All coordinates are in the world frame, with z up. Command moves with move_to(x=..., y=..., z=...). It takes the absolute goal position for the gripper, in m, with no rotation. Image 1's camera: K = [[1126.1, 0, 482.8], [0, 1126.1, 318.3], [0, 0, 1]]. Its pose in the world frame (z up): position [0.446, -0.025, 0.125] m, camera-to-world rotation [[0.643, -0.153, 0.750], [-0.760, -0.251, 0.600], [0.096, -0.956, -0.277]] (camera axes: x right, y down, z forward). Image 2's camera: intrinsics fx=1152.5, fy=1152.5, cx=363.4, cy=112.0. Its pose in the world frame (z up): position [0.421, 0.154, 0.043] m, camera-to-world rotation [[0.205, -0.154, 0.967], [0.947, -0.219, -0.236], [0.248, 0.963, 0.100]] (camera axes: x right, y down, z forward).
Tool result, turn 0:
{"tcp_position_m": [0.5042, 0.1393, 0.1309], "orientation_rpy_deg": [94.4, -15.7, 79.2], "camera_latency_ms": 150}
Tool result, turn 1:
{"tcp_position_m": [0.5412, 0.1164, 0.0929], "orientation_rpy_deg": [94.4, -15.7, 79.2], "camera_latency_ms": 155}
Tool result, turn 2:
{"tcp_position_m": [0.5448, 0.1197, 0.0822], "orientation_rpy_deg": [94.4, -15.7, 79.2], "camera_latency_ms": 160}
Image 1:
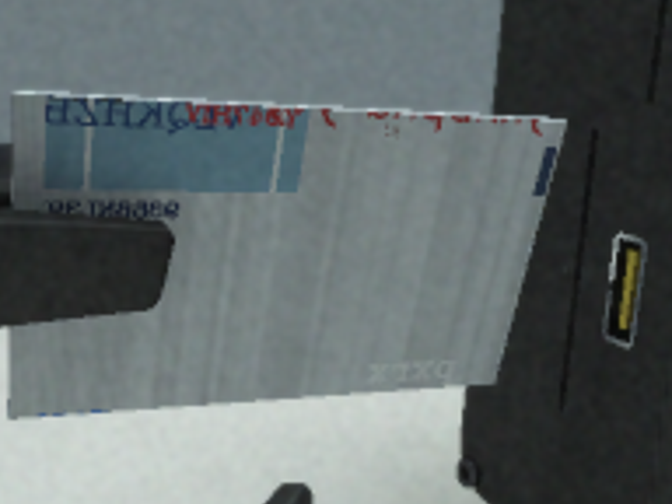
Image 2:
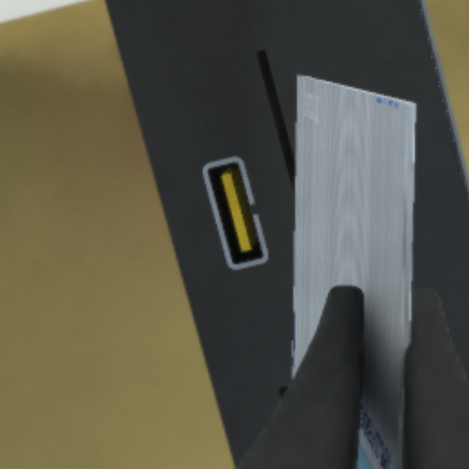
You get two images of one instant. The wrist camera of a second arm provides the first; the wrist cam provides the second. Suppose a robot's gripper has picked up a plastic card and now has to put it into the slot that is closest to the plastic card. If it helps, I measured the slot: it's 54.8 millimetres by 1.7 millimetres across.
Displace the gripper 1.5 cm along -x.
move_to(x=0.5298, y=0.1197, z=0.0822)
